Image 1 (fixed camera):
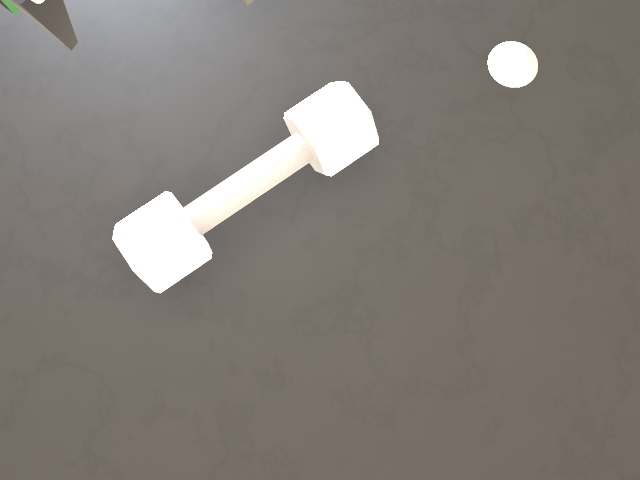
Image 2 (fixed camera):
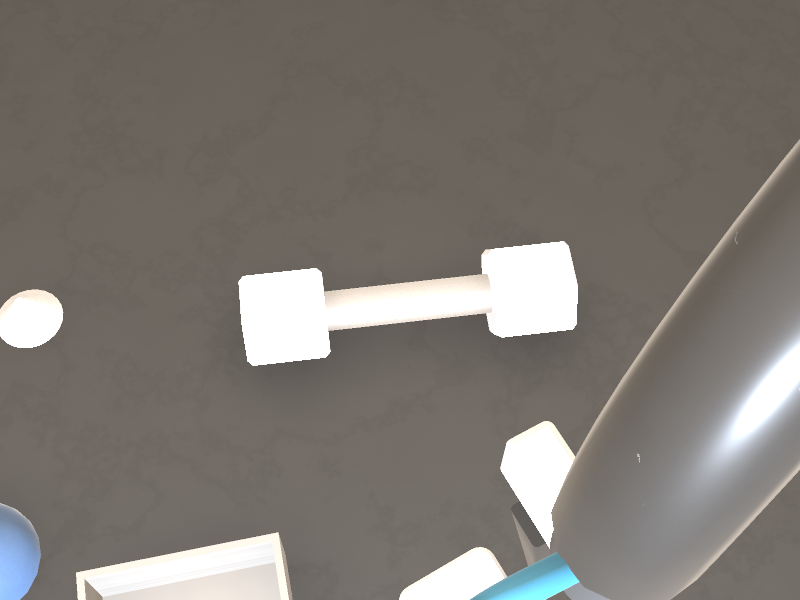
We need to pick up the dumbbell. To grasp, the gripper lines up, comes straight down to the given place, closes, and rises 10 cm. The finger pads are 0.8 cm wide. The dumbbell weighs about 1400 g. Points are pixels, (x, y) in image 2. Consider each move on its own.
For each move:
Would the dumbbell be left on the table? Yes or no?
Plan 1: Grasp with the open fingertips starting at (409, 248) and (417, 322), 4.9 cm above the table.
Yes
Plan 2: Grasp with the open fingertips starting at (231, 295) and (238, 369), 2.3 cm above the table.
Yes
